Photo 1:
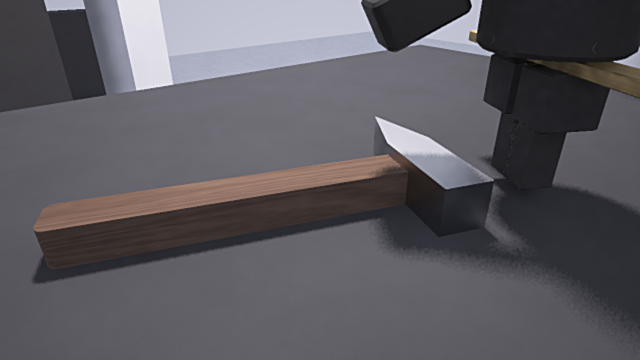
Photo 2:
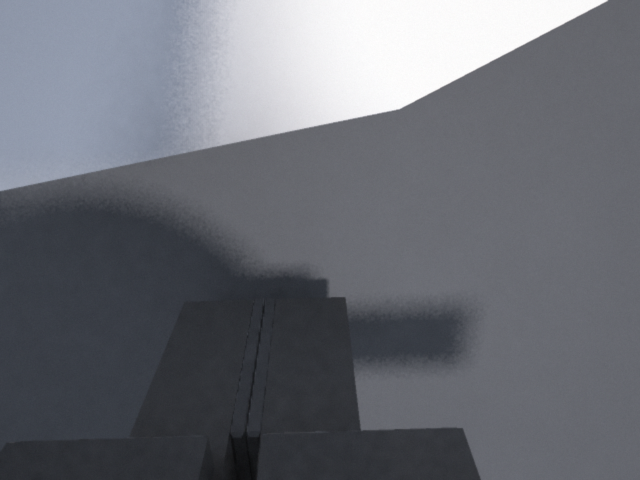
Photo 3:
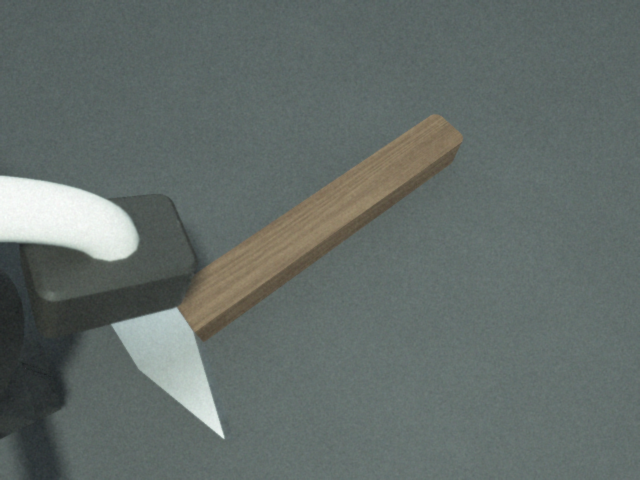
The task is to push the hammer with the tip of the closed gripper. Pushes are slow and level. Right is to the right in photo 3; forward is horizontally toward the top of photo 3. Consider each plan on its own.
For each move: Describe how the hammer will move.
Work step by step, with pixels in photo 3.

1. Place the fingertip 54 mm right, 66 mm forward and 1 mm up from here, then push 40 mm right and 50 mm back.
Center of mass: (175, 315)
Path: (179, 244) to (258, 349)
Looking along the push, its line passes 20 mm left of the center of mass.
Pushing on the left turns it clockwise.
Answer: It slides, and turns clockwise by about 50° (seen from above).

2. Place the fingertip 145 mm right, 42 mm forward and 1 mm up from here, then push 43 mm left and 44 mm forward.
Center of mass: (175, 315)
Path: (371, 292) to (282, 209)
Looking along the push, its line passes 71 mm right of the center of mass.
Pushing on the right turns it counterclockwise.
Answer: It slides, and turns counterclockwise by about 30° (seen from above).

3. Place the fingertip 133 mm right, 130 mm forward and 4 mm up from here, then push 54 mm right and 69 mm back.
Center of mass: (175, 315)
Path: (341, 135) to (458, 253)
Looking along the push, its line passes 121 mm left of the center of mass.
Pushing on the left turns it clockwise.
Answer: It slides, and turns clockwise by about 35° (seen from above).
